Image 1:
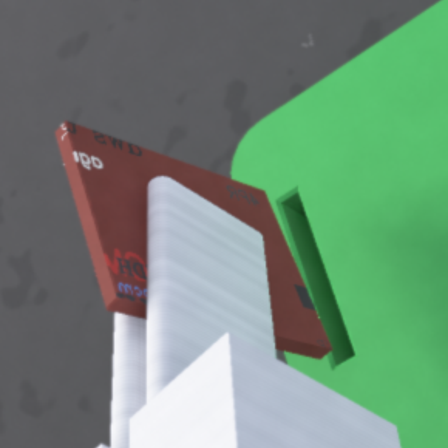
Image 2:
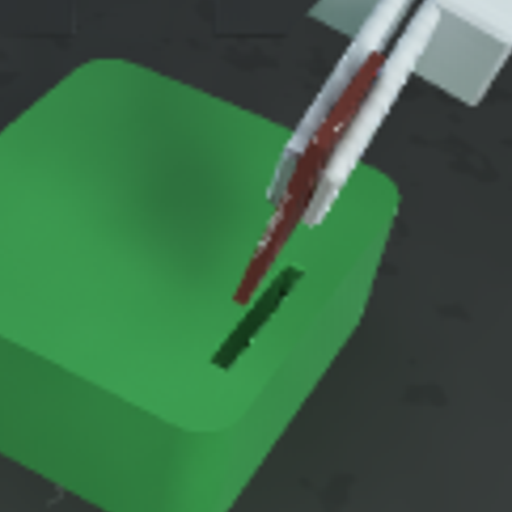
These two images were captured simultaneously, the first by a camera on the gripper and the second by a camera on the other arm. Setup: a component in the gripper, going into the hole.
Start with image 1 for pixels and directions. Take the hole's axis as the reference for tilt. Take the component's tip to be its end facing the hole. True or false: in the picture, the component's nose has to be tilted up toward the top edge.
False

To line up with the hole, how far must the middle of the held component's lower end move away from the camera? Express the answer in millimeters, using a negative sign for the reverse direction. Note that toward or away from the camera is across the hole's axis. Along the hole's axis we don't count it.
3.6

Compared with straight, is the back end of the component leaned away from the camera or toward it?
Away from the camera

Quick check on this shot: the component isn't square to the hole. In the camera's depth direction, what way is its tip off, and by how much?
Toward the camera, 6°

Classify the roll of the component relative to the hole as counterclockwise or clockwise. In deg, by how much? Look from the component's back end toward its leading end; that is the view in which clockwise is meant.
5° counterclockwise

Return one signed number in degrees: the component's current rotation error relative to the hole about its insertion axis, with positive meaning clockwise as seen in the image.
-5
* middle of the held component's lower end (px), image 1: (292, 271)
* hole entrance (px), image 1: (314, 273)
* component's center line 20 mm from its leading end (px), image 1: (169, 234)
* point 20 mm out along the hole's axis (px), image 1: (222, 224)
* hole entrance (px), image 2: (258, 312)
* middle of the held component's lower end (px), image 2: (270, 252)
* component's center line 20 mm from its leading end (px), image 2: (318, 159)
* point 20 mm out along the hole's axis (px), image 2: (281, 213)
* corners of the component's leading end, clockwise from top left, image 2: (294, 203), (307, 209), (244, 307), (231, 300)
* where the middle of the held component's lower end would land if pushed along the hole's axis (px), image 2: (261, 294)
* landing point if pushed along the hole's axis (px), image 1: (331, 291)

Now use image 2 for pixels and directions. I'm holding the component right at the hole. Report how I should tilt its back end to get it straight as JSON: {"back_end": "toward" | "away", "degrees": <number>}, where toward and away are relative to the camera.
{"back_end": "away", "degrees": 3}

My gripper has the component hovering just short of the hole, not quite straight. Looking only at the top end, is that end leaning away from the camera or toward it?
Toward the camera.

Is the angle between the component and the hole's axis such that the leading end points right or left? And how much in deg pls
10° left

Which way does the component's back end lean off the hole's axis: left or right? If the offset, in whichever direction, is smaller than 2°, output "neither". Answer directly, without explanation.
right
